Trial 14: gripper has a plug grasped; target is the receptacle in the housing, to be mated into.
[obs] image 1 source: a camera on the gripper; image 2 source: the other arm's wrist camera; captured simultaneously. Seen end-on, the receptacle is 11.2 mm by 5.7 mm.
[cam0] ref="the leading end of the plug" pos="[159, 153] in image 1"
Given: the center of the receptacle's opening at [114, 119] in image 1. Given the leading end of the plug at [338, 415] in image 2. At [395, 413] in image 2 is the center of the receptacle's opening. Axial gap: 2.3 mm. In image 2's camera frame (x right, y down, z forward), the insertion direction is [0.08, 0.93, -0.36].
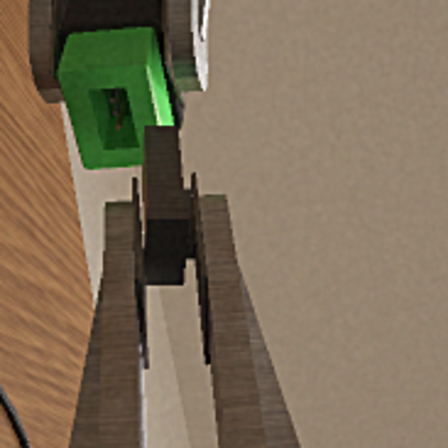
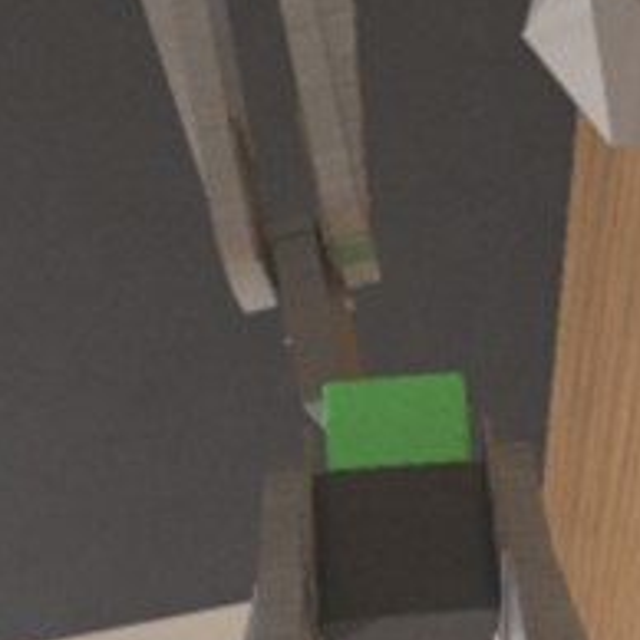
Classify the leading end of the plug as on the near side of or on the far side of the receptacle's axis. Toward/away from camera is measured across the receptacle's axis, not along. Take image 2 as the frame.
Far side
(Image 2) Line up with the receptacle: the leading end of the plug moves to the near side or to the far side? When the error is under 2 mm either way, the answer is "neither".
Near side
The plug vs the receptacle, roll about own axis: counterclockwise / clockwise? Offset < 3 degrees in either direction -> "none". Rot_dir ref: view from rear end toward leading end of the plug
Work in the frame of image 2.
Clockwise
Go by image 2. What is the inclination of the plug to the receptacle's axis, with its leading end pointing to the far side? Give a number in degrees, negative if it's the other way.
0
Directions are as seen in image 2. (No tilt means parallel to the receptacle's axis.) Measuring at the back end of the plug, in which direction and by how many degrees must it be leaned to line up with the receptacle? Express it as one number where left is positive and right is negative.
-8°
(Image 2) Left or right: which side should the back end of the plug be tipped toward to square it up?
Right
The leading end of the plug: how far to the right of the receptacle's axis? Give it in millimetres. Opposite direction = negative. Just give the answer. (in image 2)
-6.1
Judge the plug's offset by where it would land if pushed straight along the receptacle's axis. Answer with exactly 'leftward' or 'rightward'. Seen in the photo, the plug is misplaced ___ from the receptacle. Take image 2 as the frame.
leftward
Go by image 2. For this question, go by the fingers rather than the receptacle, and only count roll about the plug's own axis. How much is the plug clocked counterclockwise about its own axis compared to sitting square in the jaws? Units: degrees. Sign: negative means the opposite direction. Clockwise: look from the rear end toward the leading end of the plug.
-6
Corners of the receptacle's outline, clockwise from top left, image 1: [87, 90], [125, 87], [139, 147], [103, 150]
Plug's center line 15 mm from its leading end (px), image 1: [163, 220]
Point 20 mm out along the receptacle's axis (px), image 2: [383, 243]
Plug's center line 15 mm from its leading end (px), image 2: [313, 293]
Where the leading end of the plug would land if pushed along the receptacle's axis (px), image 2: [339, 435]
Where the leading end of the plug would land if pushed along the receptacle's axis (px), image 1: [161, 143]
